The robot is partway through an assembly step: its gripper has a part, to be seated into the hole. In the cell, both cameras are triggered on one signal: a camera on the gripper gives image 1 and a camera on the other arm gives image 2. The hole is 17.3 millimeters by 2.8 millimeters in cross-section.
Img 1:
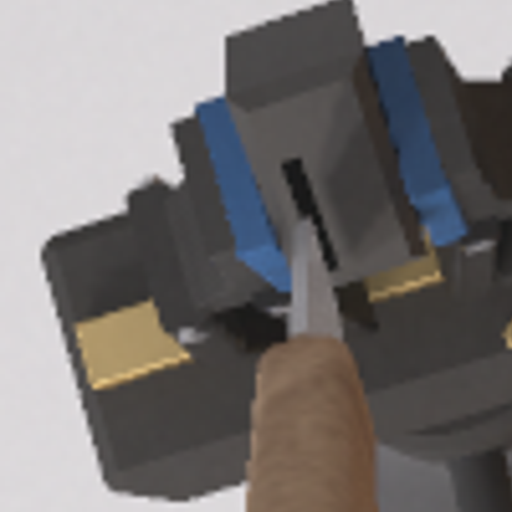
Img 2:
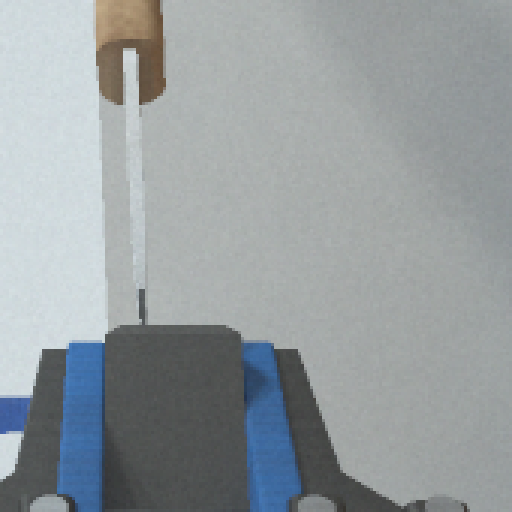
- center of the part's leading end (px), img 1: [320, 261]
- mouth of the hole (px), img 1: [310, 216]
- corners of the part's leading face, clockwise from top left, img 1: [303, 218], [310, 216], [336, 302], [329, 304]
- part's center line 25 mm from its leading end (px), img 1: [318, 337]
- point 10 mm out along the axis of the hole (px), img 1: [313, 247]
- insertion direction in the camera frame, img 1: [-0.01, -0.51, 0.86]
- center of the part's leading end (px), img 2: [141, 308]
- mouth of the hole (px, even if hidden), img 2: [143, 349]
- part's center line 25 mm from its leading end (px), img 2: [135, 166]
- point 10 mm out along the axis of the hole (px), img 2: [143, 287]
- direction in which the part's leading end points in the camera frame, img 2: [0.03, 0.88, -0.47]
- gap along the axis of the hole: 4.7 mm
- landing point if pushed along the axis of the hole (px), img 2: [142, 338]
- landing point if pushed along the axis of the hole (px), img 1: [318, 246]
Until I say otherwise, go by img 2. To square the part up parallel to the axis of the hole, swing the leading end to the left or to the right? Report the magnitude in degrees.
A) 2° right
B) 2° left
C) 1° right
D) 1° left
B
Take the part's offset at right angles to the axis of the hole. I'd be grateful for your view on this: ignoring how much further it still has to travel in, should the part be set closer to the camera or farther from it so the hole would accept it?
farther
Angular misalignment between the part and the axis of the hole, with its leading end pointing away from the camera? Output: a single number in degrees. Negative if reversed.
-4
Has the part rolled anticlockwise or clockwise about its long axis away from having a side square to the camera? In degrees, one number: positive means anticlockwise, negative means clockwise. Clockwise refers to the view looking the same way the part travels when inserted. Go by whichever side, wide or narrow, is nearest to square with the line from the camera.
-1
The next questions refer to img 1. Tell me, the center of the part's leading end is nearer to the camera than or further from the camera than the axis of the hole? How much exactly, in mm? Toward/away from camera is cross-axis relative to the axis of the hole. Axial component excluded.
4.6 mm further
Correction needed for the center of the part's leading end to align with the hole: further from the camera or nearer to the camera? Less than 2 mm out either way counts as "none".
nearer
